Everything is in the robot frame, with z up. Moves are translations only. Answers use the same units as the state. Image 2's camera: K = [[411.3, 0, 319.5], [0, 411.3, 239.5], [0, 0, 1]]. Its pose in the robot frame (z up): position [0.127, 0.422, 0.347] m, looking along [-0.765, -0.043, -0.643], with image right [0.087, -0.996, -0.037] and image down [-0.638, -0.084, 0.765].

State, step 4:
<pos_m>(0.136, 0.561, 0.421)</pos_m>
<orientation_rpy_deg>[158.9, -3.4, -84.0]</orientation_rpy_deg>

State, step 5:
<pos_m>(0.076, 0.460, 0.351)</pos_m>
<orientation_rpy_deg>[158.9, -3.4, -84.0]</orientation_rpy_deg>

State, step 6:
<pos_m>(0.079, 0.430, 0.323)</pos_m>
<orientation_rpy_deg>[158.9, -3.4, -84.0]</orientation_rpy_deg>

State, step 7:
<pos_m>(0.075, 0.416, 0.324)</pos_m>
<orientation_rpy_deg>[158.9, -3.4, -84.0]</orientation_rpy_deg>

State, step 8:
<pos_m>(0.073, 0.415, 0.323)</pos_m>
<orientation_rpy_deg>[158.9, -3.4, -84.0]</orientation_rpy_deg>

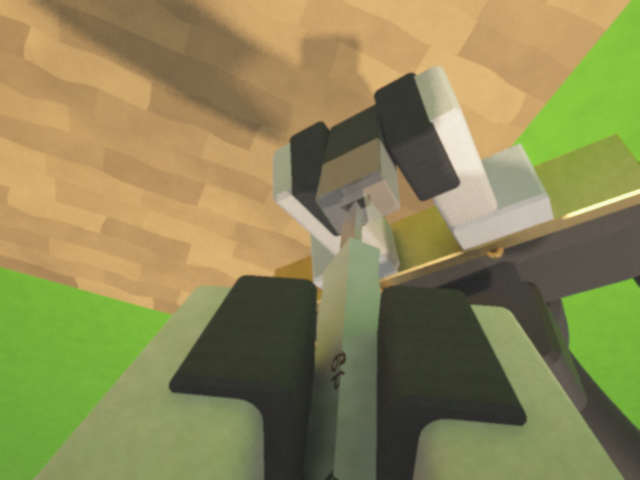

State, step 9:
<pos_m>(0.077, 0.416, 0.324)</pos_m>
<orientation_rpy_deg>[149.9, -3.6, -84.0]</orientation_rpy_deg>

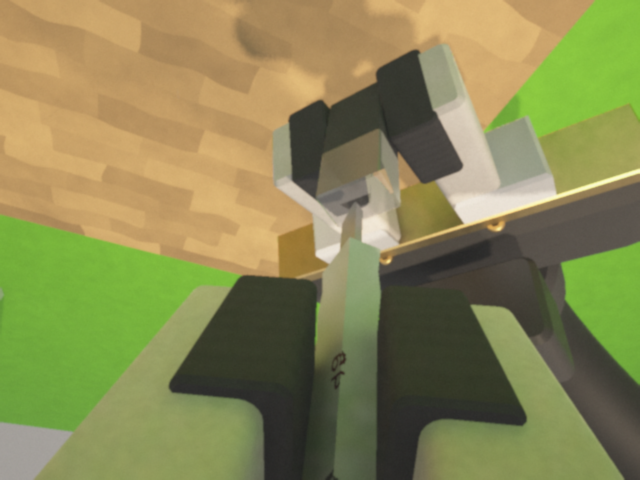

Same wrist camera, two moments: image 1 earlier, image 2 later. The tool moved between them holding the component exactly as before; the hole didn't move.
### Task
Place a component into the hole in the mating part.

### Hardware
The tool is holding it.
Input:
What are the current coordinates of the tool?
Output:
(0.077, 0.416, 0.324)
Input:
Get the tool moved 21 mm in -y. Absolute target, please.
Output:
(0.077, 0.395, 0.324)
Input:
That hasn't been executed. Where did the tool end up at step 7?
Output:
(0.075, 0.416, 0.324)
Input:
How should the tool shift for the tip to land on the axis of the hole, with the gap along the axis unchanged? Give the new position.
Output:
(0.076, 0.415, 0.324)
